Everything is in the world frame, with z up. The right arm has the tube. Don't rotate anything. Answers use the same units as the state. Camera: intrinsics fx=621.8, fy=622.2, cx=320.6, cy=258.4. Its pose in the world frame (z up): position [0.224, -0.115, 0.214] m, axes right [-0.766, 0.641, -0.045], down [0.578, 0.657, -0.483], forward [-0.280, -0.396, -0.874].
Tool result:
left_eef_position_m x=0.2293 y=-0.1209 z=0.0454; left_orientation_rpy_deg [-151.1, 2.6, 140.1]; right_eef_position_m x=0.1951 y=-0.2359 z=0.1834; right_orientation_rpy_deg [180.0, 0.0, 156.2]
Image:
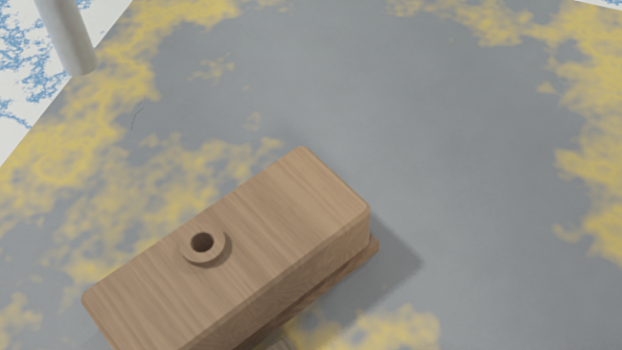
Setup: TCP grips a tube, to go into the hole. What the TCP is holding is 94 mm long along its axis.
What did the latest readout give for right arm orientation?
[180.0, 0.0, 156.2]
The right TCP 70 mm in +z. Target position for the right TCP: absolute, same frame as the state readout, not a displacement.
x=0.1951 y=-0.2359 z=0.2534
